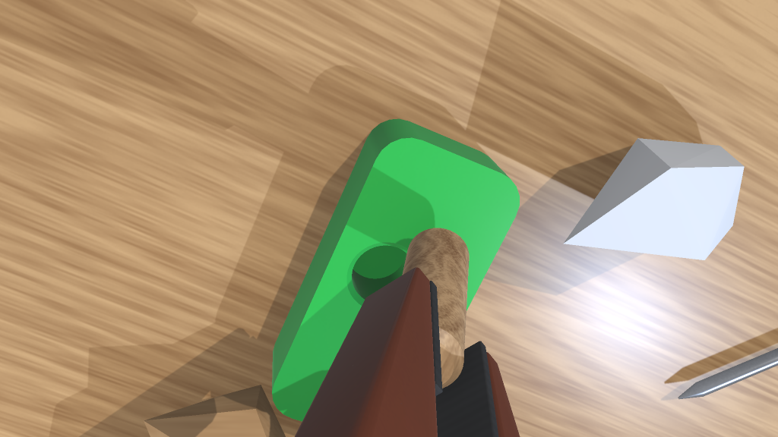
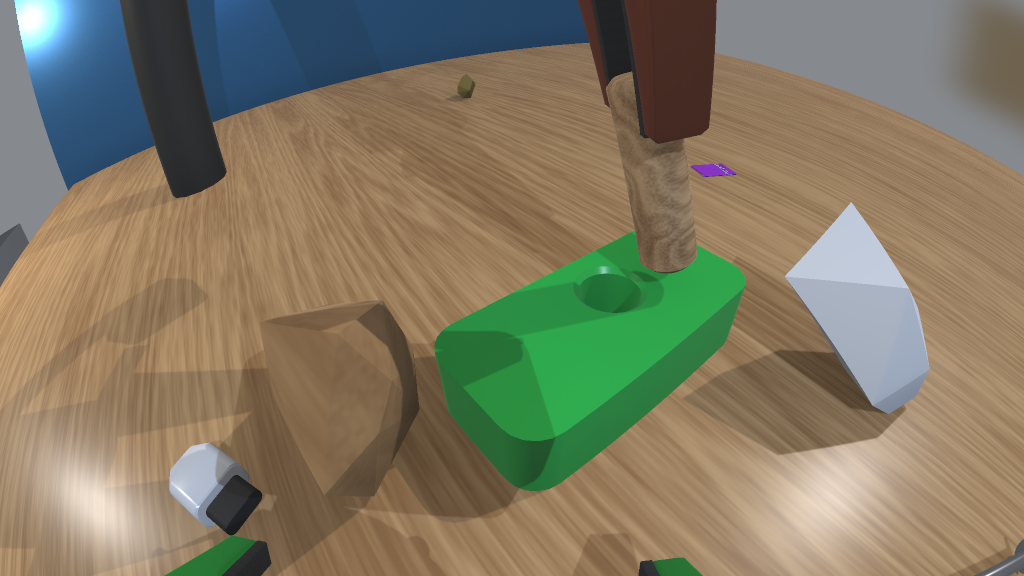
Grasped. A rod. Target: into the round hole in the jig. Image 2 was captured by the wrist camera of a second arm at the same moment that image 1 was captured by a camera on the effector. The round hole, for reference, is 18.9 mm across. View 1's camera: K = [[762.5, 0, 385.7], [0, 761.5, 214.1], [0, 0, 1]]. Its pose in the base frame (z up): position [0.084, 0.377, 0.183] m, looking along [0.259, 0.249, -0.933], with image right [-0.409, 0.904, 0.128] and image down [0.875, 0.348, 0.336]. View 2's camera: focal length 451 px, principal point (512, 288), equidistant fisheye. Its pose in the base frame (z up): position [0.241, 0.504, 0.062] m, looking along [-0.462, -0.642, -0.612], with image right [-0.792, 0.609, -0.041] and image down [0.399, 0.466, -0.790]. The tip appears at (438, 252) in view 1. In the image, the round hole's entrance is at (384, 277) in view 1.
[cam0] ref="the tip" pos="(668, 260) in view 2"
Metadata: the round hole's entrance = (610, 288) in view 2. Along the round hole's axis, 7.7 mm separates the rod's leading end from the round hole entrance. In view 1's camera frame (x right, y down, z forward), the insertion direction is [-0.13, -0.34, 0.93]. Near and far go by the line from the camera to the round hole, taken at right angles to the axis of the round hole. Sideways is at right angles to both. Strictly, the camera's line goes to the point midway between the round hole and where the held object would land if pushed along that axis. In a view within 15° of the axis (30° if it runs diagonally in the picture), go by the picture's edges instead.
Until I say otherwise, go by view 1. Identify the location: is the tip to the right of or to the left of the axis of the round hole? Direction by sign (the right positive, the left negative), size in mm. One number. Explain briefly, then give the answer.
Tip at (438, 252), round hole at (384, 277)
Gap along the axis ≈ 7.7 mm
Pushed straight in, it lands at (433, 242)
Its miss has a component of 58.3 px to the right
Scale that way ≈ 3.44 px/mm
Offset = 58.3 / 3.44 = 16.9 mm
So: 16.9
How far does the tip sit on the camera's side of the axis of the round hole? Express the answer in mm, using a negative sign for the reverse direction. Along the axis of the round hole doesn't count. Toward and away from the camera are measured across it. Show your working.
View 1: tip at (438, 252), round hole at (384, 277)
View 2: tip at (668, 260), round hole at (610, 288)
Let g be the gap along the axis, d the offset away from view 1's camera, and s the offset to the right in view 1
s ≈ 16.9 mm
In view 1 it looks -2.2 mm out along the axis: 0.43 g + 0.9 d - 0.08 s = -2.2
In view 2 it looks 10.0 mm out along the axis: 0.8 g - 0.6 d + 0.07 s = 10.0
Solving: g = 7.6 mm, d = -4.6 mm
So: 4.6
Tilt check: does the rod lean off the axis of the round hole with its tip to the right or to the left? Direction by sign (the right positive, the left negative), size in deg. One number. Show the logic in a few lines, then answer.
Tip at (438, 252)
10 mm back along its center line: (436, 269)
If it were straight, that would be at (445, 267)
The difference has a component of 9.5 px to the left
At about 3.73 px/mm, that's 9.5 / 3.73 = 2.5 mm
Its tail end leans asin(2.5 / 10) = 14° that way, so its tip points to the right
So: 14
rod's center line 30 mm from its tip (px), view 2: (655, 165)
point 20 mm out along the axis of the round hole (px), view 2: (617, 228)
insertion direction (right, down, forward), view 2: [0.04, 0.79, 0.61]
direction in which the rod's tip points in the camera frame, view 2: [0.29, 0.79, 0.54]
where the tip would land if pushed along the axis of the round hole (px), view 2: (664, 281)
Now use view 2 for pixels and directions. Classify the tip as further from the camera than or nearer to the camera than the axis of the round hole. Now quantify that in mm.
further, 7.7 mm
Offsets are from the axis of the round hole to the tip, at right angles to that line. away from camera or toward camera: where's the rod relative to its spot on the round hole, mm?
away from camera, 7.7 mm
